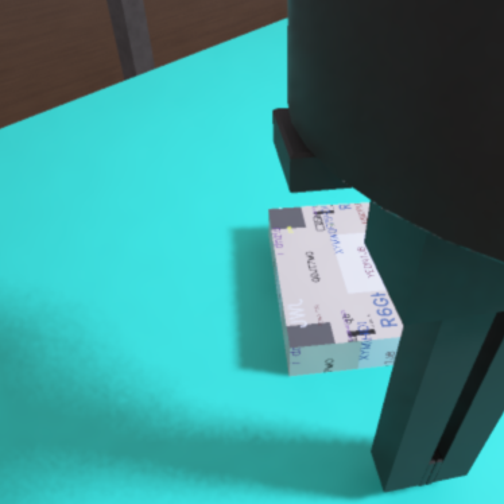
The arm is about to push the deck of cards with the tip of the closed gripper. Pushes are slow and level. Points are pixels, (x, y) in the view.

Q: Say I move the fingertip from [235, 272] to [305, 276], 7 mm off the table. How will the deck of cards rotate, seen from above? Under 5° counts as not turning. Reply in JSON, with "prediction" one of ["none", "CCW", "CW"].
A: {"prediction": "none"}
